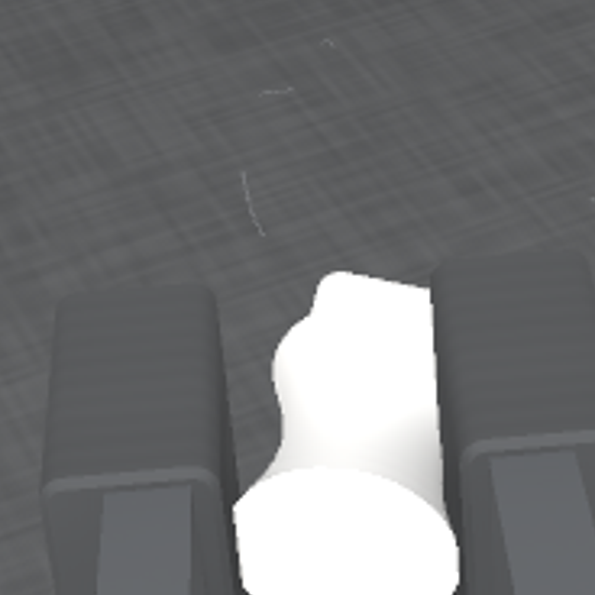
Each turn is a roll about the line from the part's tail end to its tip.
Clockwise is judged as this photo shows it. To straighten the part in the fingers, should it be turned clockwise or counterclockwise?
counterclockwise

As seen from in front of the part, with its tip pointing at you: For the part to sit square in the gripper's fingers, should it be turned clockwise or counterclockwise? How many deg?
clockwise, 14°

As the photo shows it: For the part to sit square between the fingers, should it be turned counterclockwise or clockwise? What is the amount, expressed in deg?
counterclockwise, 14°

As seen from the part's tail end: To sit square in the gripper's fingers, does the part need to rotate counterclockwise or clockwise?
counterclockwise
